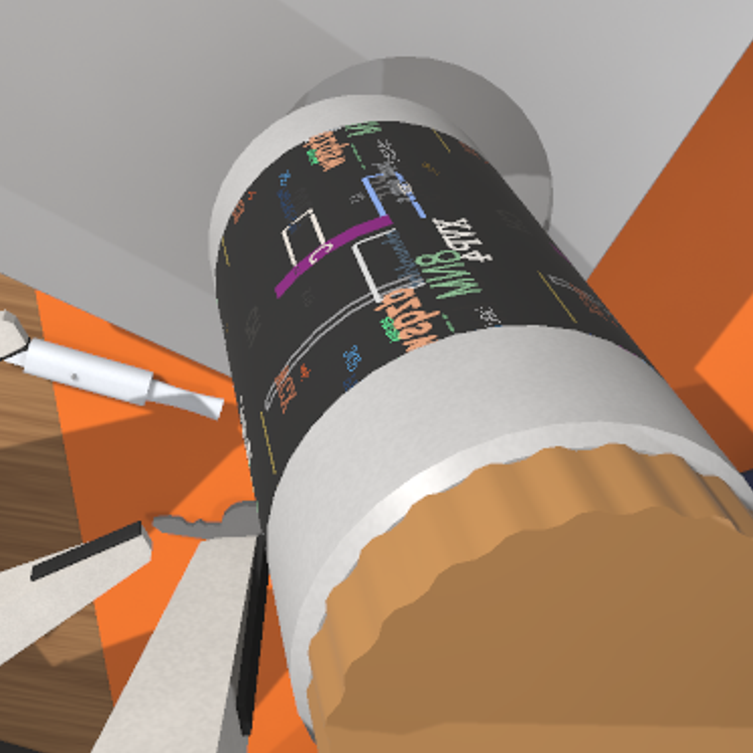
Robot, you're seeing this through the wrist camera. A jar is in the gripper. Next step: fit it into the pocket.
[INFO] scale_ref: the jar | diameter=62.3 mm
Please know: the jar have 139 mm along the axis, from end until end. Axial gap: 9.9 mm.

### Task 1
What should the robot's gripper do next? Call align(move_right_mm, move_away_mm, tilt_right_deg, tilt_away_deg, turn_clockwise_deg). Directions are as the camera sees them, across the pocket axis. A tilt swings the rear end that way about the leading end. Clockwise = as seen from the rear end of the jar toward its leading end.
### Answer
align(10.1, -3.9, -12, 0, 0)

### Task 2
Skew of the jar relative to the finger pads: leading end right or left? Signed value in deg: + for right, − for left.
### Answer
-12

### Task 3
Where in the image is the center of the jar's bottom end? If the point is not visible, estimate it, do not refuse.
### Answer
(358, 239)

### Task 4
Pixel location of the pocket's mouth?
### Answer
(406, 205)

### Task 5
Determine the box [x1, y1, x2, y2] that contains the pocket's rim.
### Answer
[258, 57, 552, 334]

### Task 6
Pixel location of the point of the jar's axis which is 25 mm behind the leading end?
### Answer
(381, 290)

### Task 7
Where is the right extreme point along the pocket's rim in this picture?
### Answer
(552, 209)

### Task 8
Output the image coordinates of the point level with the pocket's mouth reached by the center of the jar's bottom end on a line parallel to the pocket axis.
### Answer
(359, 221)
